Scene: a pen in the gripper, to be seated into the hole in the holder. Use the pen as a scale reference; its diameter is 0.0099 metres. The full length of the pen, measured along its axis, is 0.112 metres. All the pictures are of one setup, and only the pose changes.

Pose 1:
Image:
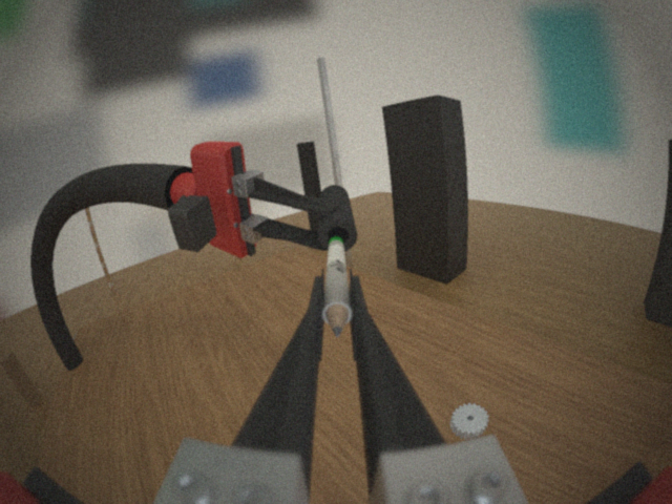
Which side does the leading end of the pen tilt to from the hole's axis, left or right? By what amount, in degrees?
0.8° right

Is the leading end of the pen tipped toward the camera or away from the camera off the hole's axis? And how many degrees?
17.3° away

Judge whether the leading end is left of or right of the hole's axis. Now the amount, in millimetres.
1.8 mm left
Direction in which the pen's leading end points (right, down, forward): [0.00, -0.28, 0.96]
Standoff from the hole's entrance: 4.7 mm

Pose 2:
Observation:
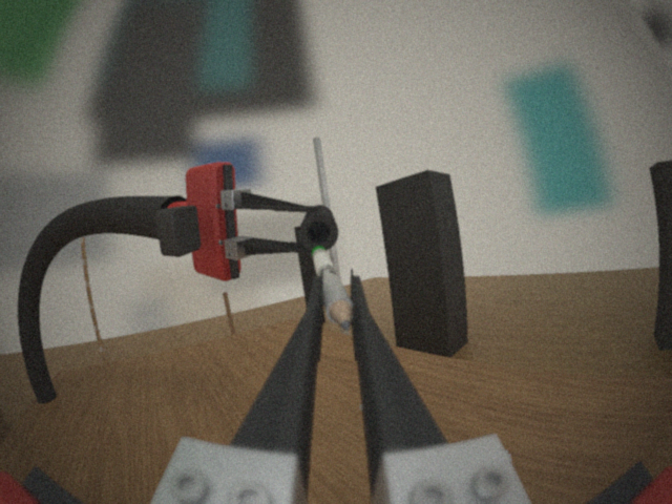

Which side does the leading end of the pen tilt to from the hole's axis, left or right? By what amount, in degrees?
4.6° left

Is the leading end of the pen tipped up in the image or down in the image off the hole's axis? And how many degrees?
2.7° down

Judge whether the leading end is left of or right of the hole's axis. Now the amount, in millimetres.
0.1 mm right
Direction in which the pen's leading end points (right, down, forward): [-0.14, -0.20, 0.97]

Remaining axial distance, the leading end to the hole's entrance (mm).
Unclear from nearly end-on: roughly 0 to 6 mm. A side view would settle it.

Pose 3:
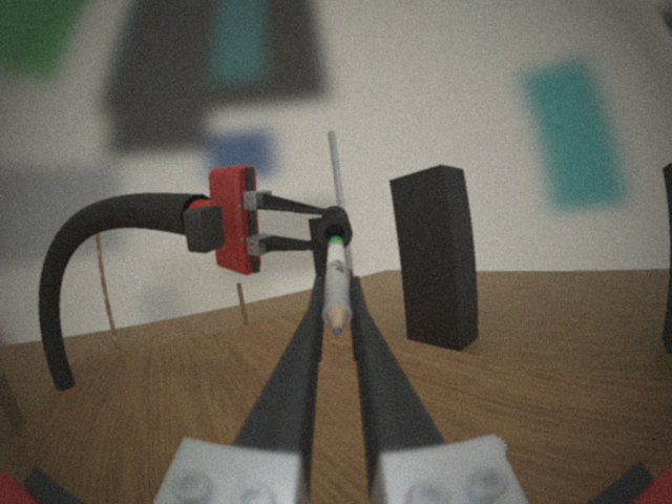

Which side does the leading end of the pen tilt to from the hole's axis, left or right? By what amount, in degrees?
0.0°

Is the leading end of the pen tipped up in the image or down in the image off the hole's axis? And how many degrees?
0.1° up

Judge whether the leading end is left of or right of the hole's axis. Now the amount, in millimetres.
0.9 mm right
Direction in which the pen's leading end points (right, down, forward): [0.00, -0.28, 0.96]

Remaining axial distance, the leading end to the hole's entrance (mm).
Unclear from nearly end-on: roughly 4 to 26 mm. A side view would settle it.

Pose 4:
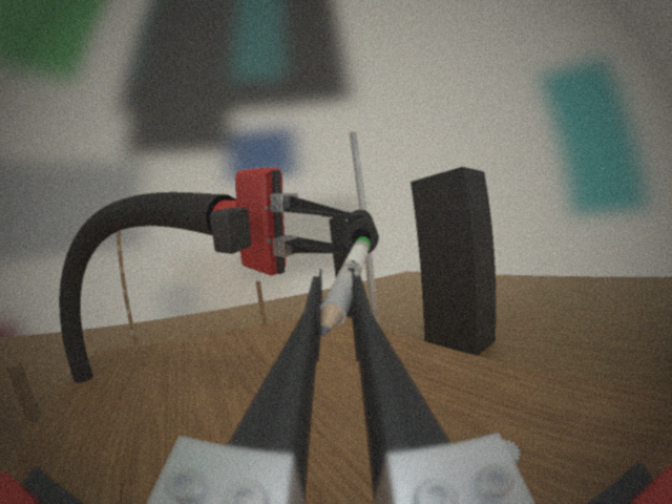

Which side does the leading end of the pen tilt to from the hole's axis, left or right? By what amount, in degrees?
7.6° right

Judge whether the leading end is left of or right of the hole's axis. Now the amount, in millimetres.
0.6 mm right
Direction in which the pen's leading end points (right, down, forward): [0.20, -0.28, 0.94]

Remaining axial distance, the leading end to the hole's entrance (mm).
Unclear from nearly end-on: roughly 8 to 30 mm. A side view would settle it.

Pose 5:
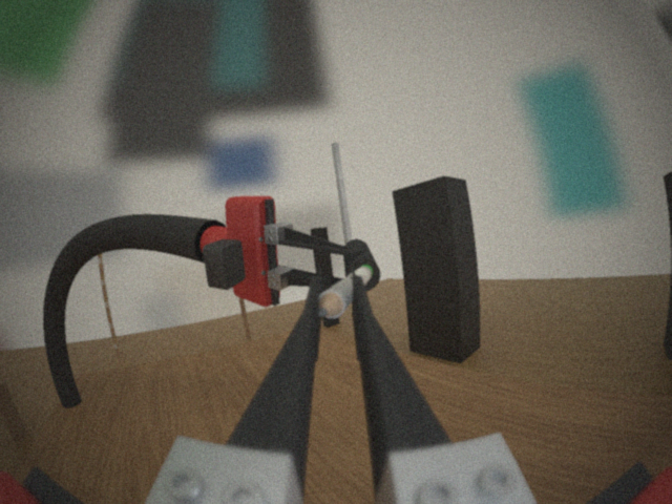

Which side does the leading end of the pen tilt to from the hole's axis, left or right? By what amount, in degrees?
9.0° right

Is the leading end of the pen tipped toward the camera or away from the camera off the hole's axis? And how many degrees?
15.8° away

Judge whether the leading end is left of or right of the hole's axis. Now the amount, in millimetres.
3.0 mm right
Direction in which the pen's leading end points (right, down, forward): [0.23, -0.04, 0.97]
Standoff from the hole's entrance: 16.5 mm

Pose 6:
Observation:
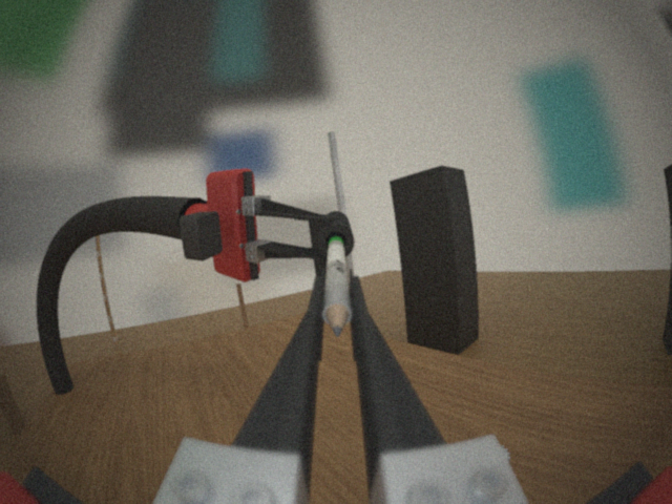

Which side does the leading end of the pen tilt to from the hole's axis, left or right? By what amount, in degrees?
0.0°

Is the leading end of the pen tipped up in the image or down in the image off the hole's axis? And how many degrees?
0.0°

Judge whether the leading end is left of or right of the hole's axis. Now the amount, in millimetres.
0.0 mm
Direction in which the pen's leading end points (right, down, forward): [0.00, -0.28, 0.96]

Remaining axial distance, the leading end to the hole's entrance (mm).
Unclear from nearly end-on: roughly 0 to 16 mm. A side view would settle it.

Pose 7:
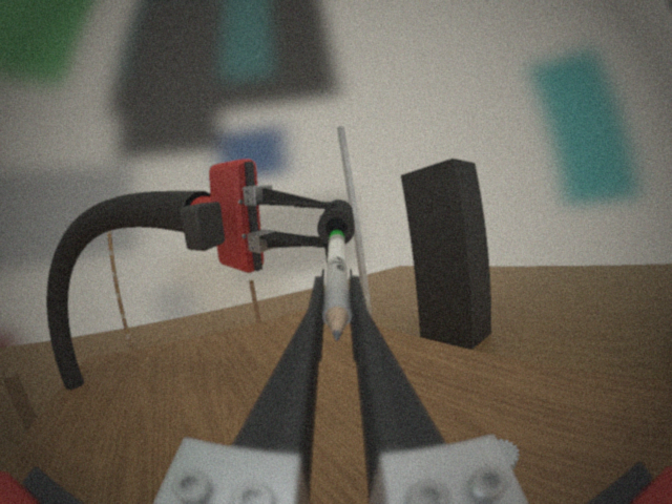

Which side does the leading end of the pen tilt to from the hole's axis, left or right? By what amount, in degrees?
2.1° left

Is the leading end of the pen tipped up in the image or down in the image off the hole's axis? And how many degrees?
2.4° up

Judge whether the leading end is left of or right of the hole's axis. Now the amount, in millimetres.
1.0 mm right
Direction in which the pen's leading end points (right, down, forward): [0.00, -0.33, 0.94]

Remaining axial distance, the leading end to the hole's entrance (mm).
Unclear from nearly end-on: roughly 0 to 14 mm. A side view would settle it.

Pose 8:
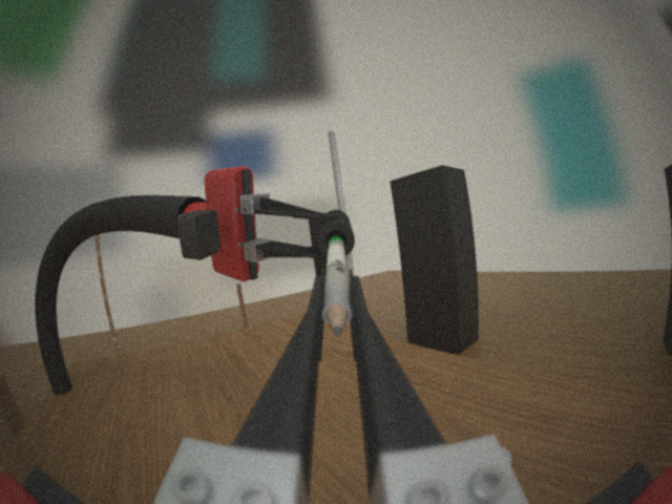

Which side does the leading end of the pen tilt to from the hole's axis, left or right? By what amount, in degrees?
0.0°

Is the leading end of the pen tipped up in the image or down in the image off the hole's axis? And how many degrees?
0.0°

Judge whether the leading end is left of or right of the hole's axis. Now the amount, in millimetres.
0.0 mm
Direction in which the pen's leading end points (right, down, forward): [0.00, -0.28, 0.96]

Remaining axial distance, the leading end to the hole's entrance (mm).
Unclear from nearly end-on: roughly 0 to 12 mm. A side view would settle it.
